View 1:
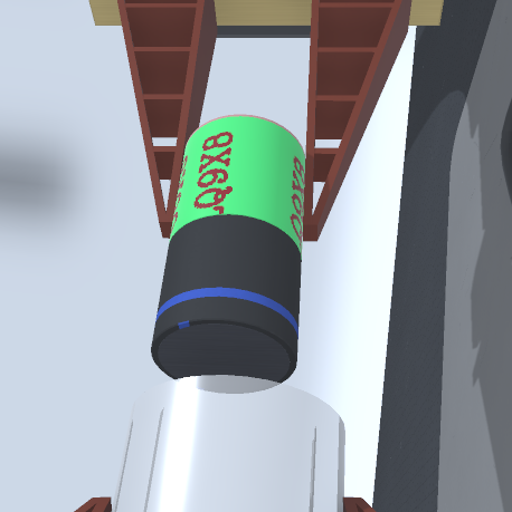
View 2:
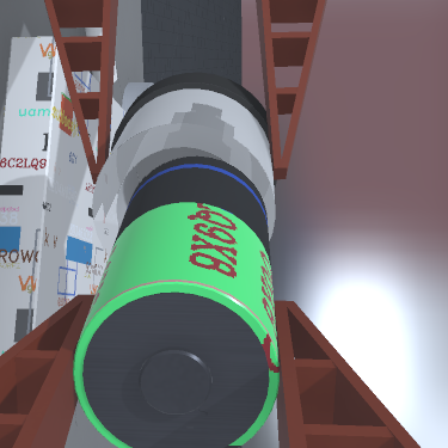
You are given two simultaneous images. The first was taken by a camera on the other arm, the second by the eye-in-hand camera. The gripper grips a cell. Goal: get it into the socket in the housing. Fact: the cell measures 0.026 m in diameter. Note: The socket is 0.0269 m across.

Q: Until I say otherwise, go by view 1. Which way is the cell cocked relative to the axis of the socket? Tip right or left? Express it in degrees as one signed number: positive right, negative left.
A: 1
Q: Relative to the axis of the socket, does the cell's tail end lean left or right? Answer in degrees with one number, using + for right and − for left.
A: -1
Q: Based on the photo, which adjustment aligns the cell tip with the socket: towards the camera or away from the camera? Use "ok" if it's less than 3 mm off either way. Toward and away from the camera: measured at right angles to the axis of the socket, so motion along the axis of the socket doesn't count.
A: ok
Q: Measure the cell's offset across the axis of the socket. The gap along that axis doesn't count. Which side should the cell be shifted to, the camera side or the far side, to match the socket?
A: The far side, 2.1 mm.
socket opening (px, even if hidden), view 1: (237, 427)
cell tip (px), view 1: (223, 360)
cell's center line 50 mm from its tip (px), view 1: (245, 159)
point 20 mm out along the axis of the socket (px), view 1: (248, 329)
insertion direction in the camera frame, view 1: [-0.07, 0.82, -0.56]
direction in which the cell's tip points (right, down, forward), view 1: [-0.06, 0.82, -0.57]
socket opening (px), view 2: (183, 211)
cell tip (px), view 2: (197, 222)
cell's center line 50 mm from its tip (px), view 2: (175, 378)
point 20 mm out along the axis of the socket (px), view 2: (173, 253)
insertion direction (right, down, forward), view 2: [0.04, -0.24, 0.97]
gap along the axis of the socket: 11.6 mm
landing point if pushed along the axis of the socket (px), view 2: (201, 200)
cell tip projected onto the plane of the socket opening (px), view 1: (216, 419)
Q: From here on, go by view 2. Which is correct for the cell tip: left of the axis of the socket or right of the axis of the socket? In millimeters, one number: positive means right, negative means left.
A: 3.0
